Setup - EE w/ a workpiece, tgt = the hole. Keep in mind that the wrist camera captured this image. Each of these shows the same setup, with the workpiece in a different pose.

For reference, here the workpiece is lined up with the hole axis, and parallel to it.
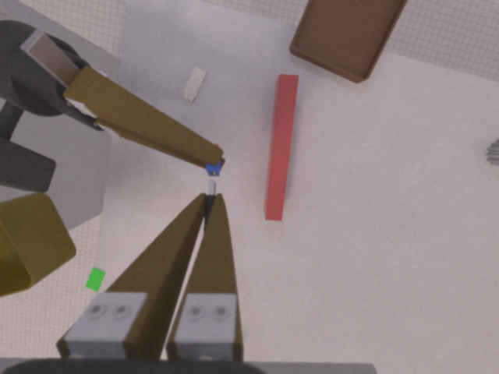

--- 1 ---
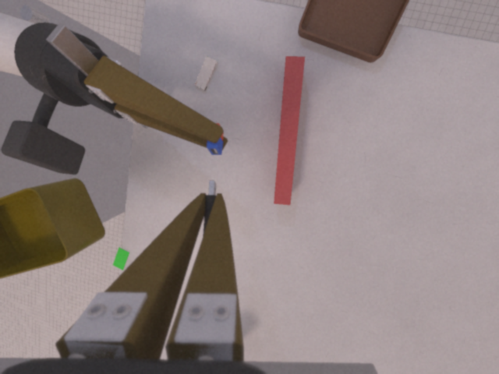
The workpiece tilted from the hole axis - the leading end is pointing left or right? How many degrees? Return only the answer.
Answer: 1.3° left
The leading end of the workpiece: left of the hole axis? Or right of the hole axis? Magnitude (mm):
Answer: 1.0 mm right
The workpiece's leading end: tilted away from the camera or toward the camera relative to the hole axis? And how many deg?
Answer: 0.1° toward

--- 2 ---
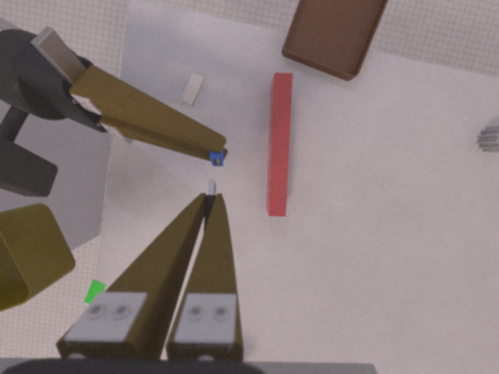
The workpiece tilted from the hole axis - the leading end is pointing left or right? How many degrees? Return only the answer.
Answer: 2.5° right
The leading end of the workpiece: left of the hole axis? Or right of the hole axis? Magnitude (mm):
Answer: 3.4 mm left
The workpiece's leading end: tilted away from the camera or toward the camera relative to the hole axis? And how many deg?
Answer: 5.5° toward
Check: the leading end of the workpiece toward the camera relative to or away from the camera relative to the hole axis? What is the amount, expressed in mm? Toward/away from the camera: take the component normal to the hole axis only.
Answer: 1.9 mm away

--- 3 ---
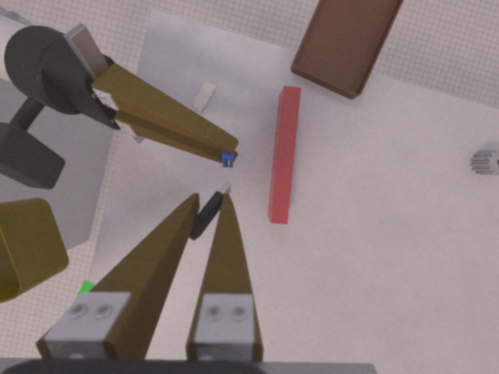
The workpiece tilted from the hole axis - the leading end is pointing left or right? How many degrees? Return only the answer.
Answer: 30.9° right
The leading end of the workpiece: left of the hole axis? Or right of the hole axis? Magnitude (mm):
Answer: 1.7 mm right
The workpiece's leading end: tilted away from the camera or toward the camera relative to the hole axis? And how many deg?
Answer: 8.4° away
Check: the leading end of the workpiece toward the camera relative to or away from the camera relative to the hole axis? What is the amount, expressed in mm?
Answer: 1.9 mm away

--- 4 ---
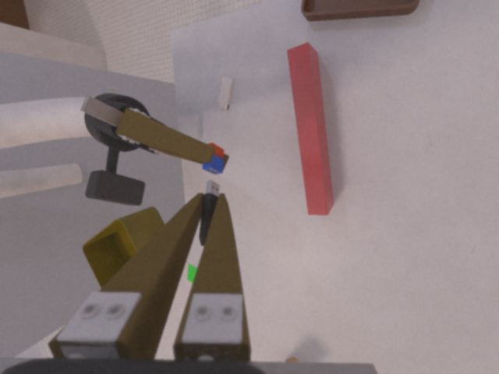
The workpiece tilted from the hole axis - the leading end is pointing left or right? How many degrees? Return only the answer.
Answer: 1.5° right
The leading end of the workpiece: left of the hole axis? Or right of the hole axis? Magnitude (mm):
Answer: 1.2 mm right
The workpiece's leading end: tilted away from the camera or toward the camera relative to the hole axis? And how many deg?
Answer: 8.4° away

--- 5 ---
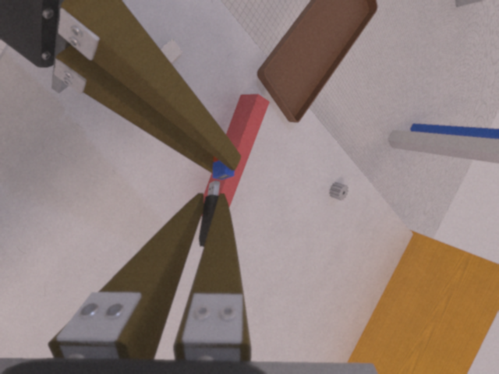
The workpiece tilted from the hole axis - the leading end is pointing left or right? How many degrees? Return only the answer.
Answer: 5.2° right
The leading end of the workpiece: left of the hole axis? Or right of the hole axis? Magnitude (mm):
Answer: 6.7 mm left
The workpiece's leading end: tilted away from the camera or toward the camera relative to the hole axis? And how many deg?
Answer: 1.4° away

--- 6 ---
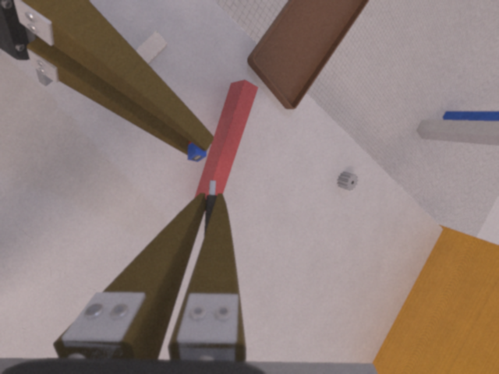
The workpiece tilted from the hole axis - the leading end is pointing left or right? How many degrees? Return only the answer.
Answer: 0.0°
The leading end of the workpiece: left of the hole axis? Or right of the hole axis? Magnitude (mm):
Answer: 14.0 mm right
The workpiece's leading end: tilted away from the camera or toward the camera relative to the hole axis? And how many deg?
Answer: 0.0°

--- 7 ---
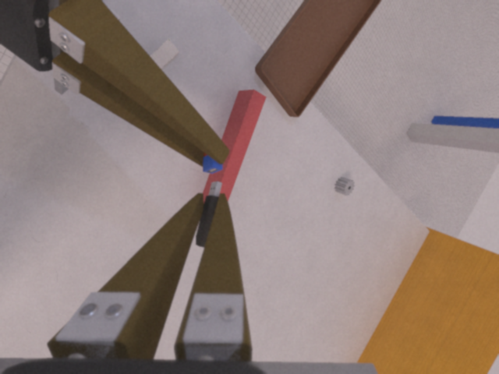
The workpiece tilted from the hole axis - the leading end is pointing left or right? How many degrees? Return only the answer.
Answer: 10.2° right
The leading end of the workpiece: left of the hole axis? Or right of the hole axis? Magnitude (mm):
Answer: 4.3 mm right
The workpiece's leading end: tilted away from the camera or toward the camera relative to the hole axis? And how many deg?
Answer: 3.0° toward
